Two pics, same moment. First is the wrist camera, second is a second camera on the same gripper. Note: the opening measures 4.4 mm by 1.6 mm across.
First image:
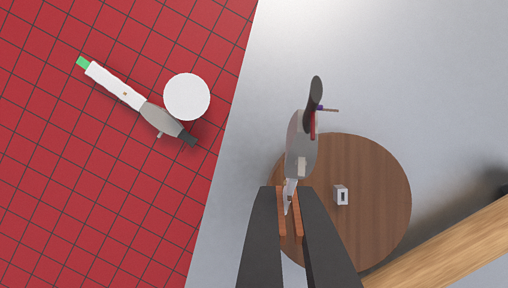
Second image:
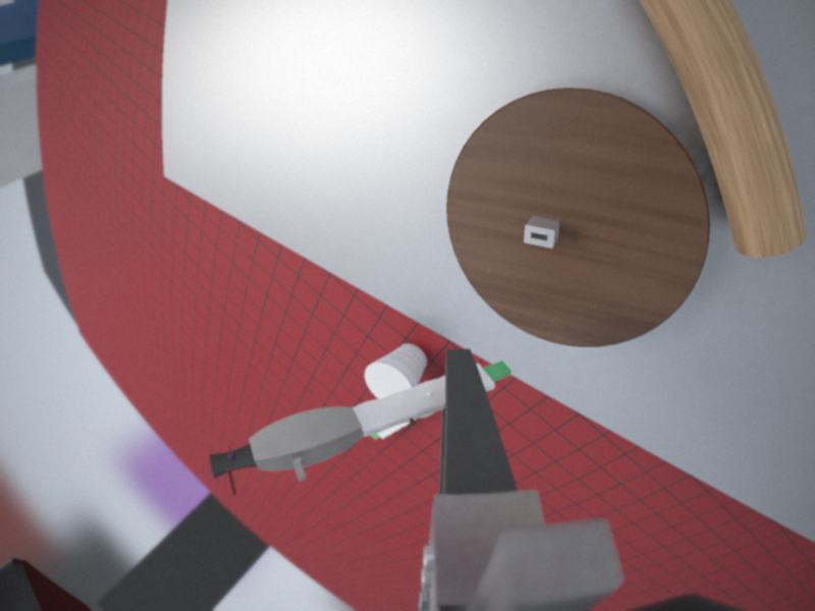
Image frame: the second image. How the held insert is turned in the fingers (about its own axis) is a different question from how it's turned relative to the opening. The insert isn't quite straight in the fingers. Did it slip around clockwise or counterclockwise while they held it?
It slipped around clockwise, 5.8 degrees.

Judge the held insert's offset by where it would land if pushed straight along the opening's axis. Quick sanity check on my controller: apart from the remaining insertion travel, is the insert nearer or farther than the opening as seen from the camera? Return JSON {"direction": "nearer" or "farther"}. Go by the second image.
{"direction": "farther"}

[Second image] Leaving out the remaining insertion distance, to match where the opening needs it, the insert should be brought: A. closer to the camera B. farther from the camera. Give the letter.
A

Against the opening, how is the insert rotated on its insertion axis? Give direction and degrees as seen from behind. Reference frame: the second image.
Clockwise 8.2°

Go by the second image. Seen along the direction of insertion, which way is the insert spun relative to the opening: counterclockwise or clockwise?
It's spun clockwise.

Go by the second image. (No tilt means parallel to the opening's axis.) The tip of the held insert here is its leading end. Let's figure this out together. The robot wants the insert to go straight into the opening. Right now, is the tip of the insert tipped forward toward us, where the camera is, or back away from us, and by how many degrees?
Forward toward us, 11.1 degrees.

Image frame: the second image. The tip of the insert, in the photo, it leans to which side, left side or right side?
right

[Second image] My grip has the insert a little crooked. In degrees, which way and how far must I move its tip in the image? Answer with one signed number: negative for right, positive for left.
33.3°

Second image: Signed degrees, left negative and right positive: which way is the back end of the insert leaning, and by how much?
-33.3°
